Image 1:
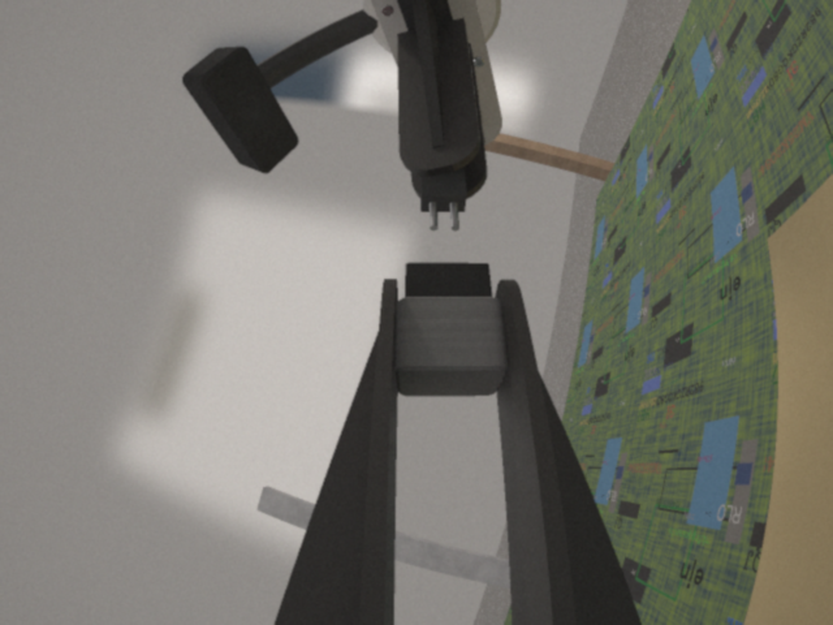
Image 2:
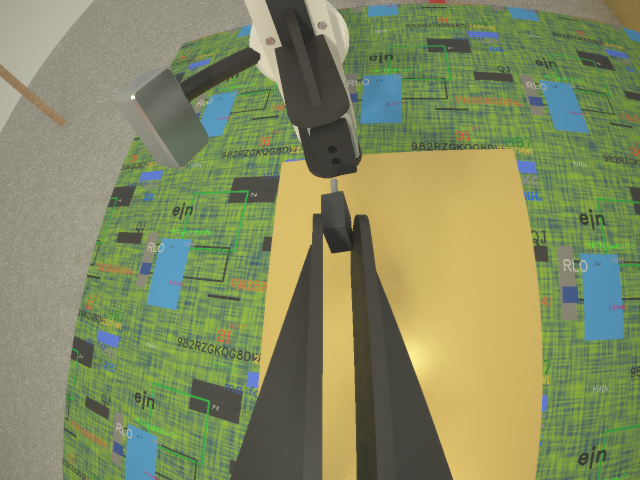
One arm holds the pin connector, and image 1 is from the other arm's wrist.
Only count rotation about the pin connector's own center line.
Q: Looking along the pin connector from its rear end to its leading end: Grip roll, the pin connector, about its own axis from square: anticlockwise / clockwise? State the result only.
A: anticlockwise
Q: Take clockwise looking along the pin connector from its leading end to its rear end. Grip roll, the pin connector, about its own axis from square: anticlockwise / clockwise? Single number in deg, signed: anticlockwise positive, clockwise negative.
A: -17
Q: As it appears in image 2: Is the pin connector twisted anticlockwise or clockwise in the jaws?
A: anticlockwise
